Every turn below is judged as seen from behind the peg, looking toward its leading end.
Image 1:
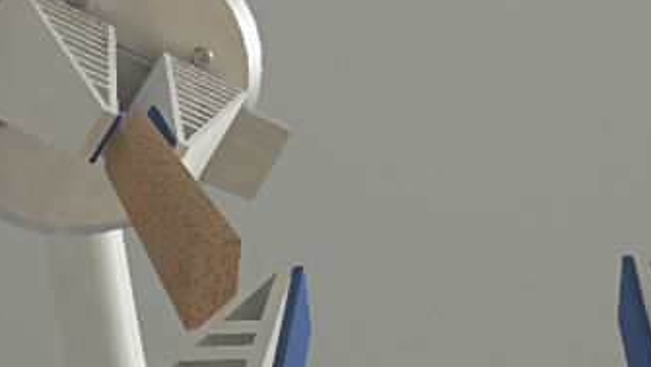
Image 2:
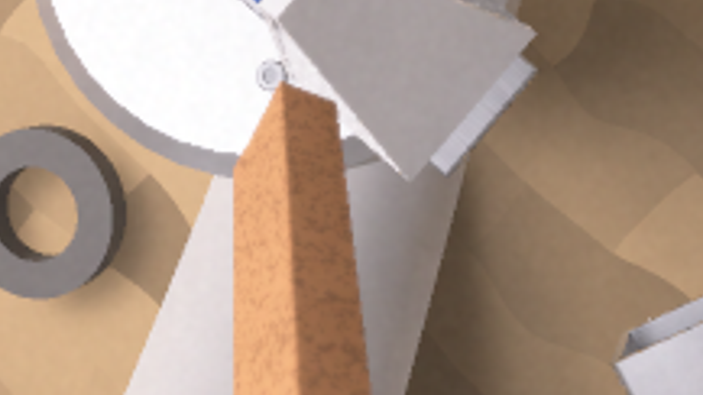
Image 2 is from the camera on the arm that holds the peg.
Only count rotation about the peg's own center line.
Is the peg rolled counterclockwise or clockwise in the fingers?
clockwise
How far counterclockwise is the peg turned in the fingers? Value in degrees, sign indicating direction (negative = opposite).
-26
